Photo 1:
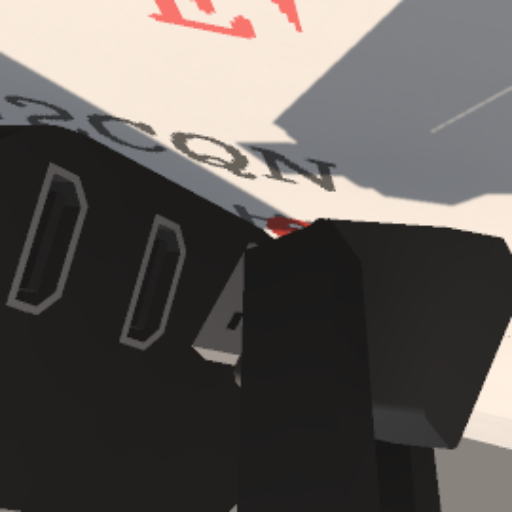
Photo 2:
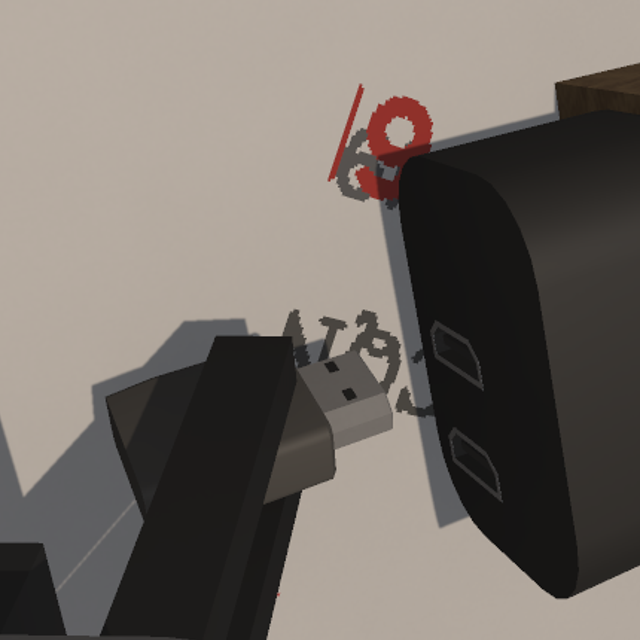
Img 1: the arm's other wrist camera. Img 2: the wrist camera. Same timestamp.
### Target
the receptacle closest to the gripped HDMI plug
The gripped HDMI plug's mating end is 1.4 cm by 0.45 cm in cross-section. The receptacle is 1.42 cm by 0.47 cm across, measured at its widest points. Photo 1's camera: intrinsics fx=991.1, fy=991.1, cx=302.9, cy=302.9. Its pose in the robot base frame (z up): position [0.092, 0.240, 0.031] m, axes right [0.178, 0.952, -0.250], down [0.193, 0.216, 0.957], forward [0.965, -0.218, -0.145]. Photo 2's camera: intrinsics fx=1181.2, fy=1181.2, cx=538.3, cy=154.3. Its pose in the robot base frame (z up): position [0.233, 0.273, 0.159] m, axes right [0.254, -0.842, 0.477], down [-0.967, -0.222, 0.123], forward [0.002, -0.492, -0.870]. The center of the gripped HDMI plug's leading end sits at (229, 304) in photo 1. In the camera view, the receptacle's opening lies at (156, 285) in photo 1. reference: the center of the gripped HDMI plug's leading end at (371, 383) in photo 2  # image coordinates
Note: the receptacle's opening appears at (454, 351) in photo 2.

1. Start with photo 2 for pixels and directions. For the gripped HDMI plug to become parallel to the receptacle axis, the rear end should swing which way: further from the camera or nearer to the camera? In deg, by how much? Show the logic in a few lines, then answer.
If it were straight, the gripped HDMI plug would be seen about 74° from end-on
It's seen about 74° from end-on
Its rear end leans 74 - 74 = 0°
Final answer: 0°
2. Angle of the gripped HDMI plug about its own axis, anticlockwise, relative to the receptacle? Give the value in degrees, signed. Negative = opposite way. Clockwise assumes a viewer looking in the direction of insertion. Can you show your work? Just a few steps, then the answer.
Across its tip, its midline runs from (371, 370) to (372, 396)
Matched to the receptacle, that would run from (369, 367) to (374, 399)
So it's rolled about 19° clockwise
Final answer: -19
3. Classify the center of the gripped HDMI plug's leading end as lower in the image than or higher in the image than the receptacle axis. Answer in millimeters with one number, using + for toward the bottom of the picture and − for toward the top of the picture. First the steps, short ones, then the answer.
Tip at (371, 383), receptacle at (454, 351)
Gap along the axis ≈ 12.7 mm
Pushed straight in, it lands at (458, 354)
Its miss has a component of 4.0 px toward the bottom of the picture
Scale that way ≈ 7.36 px/mm
Offset = 4.0 / 7.36 = 0.5 mm
Final answer: 0.5
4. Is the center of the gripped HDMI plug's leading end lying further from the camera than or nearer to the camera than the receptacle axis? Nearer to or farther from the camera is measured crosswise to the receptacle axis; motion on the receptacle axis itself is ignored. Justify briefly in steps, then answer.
Photo 2: tip at (371, 383), receptacle at (454, 351)
Photo 1: tip at (229, 304), receptacle at (156, 285)
Let g be the gap along the axis, d the offset away from photo 2's camera, and s the offset downward in photo 2
s ≈ 0.5 mm
In photo 2 it looks 11.6 mm out along the axis: 0.94 g + 0.34 d = 11.6
In photo 1 it looks 1.0 mm across the axis (down is positive): -0.98 d + 0.21 s = 1.0
Solving: g = 12.7 mm, d = -0.9 mm
Final answer: nearer
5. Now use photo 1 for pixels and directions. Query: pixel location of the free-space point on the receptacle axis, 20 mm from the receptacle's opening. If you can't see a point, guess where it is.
(282, 302)
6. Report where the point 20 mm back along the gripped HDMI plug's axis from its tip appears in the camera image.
(375, 326)
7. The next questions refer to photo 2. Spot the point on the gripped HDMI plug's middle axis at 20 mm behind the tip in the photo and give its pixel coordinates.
(222, 433)
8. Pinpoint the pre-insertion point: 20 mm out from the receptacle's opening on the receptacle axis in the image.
(316, 397)
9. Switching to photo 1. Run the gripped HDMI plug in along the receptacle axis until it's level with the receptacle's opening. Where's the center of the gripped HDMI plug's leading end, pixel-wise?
(153, 293)
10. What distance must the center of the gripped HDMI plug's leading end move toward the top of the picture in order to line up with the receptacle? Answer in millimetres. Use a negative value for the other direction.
1.0
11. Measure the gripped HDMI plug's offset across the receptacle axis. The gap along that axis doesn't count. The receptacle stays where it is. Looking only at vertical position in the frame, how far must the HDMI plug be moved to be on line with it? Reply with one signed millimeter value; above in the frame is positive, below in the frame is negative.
+1.0 mm
